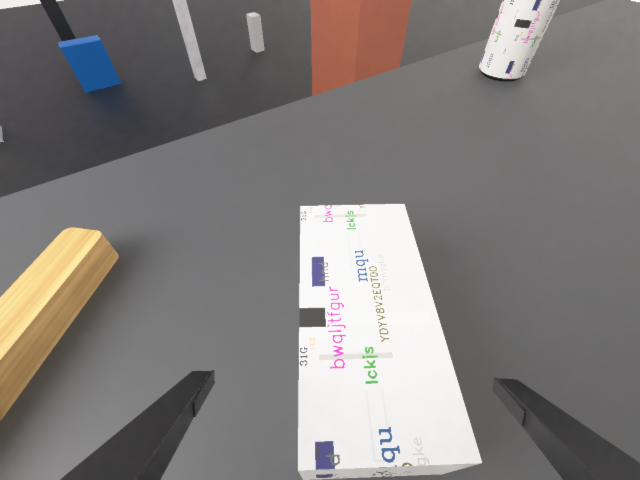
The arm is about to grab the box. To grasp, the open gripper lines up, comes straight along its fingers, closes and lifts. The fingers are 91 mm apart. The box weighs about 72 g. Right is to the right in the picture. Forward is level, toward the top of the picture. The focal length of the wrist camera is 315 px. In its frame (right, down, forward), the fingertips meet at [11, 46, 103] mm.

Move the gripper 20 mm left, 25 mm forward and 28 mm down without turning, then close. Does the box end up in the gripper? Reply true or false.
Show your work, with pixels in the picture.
Open fingertips: [197, 338] and [401, 343]
Their height above the table: 26 mm
Way in: a finger hits the box at [420, 385].
Answer: false

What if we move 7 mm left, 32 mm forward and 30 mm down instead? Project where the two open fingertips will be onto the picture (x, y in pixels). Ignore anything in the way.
[230, 325] and [426, 330]

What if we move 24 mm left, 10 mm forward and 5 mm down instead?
[156, 351] and [408, 357]

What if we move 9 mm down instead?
[221, 384] and [482, 391]

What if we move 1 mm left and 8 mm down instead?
[216, 383] and [479, 390]

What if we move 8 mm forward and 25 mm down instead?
[234, 376] and [460, 382]

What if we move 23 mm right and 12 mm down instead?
[286, 387] and [542, 394]

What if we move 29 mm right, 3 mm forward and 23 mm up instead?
[300, 341] and [629, 349]
